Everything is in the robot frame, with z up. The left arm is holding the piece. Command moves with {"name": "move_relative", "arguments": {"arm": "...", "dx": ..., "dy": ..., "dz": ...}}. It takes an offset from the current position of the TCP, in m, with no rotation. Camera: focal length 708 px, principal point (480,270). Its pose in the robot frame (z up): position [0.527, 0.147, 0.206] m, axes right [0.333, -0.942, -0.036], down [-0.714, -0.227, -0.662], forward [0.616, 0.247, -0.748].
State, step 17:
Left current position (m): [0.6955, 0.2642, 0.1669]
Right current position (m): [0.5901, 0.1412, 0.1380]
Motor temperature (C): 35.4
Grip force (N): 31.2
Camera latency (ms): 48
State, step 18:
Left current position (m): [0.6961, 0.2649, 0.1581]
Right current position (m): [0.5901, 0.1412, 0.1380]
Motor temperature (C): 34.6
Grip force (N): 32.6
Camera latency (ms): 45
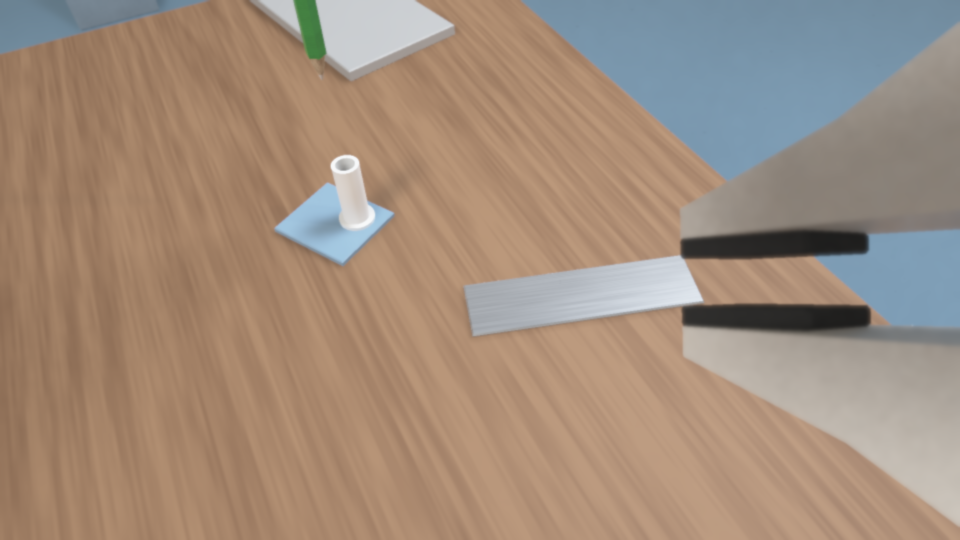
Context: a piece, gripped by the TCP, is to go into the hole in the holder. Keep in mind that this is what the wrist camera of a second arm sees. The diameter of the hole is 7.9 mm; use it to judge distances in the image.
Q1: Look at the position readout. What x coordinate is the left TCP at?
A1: 0.6961
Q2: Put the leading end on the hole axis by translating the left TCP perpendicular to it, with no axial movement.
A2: {"name": "move_relative", "arguments": {"arm": "left", "dx": -0.0017, "dy": -0.0025, "dz": 0.0000}}
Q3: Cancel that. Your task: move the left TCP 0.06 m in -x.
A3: {"name": "move_relative", "arguments": {"arm": "left", "dx": -0.0600, "dy": 0.0000, "dz": 0.0000}}
